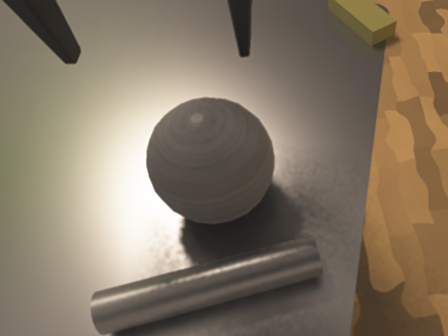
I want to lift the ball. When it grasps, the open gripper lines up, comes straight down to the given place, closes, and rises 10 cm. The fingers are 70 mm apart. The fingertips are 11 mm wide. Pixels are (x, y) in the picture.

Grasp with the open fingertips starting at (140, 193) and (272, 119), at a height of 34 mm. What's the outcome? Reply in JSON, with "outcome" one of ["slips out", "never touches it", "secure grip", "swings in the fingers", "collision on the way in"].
{"outcome": "secure grip"}
